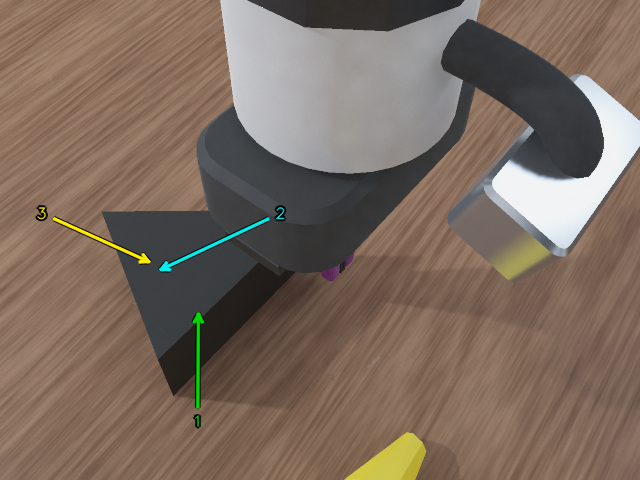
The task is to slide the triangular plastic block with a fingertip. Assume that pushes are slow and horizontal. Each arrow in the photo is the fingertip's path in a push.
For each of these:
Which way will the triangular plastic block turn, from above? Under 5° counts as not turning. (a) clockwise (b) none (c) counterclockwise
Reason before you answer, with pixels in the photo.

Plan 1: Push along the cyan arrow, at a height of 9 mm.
Center of mass: (198, 277)
Path: (268, 219) to (160, 269)
Looking along the push, its line passes 17 mm right of the center of mass.
Pushing on the right turns it counterclockwise.
Answer: c
